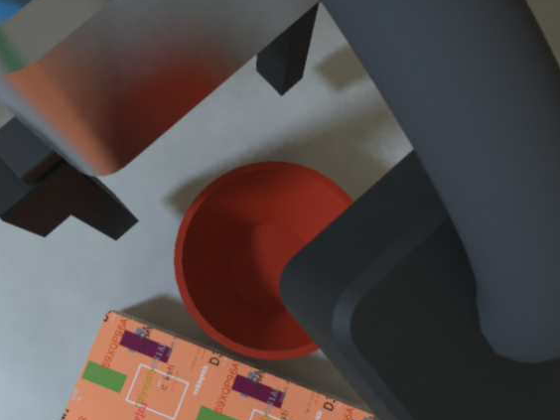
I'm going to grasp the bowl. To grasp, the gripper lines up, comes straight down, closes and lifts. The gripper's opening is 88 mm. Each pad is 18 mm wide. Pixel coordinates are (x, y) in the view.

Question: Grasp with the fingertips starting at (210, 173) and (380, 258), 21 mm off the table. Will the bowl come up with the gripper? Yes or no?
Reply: Yes
